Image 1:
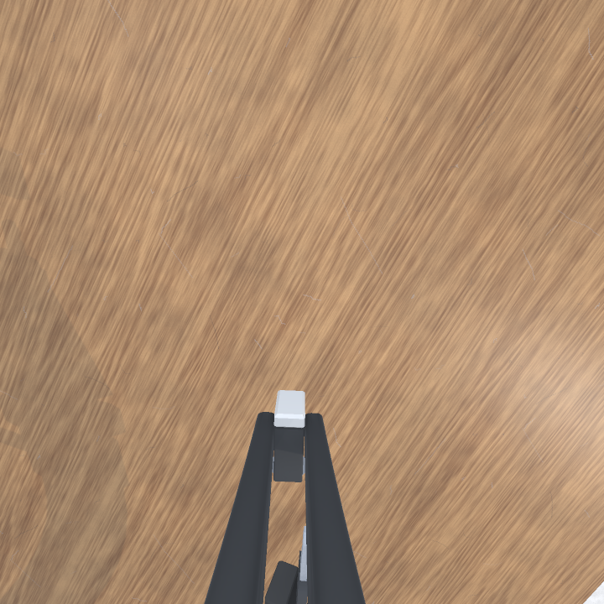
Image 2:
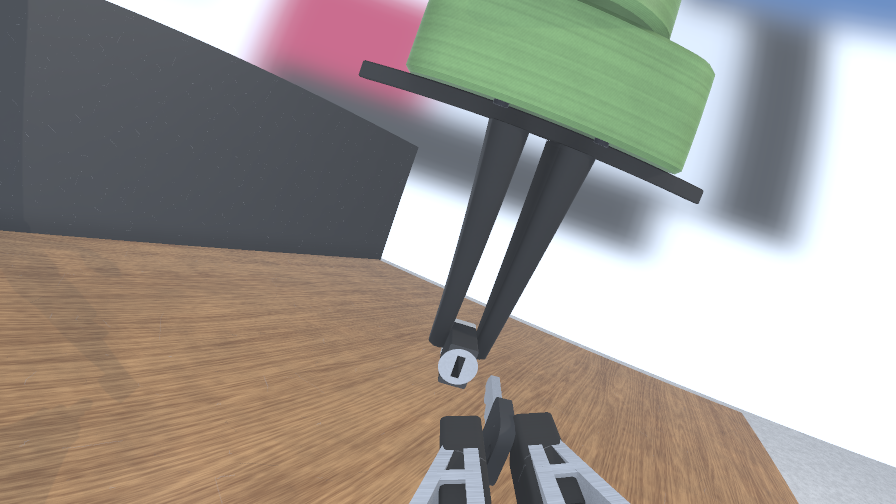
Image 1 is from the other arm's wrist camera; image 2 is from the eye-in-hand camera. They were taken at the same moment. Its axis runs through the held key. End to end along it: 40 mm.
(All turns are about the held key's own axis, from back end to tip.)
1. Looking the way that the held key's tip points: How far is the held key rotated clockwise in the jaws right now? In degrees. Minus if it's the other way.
+16
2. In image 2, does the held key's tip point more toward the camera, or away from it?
away
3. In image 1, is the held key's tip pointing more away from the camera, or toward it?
toward
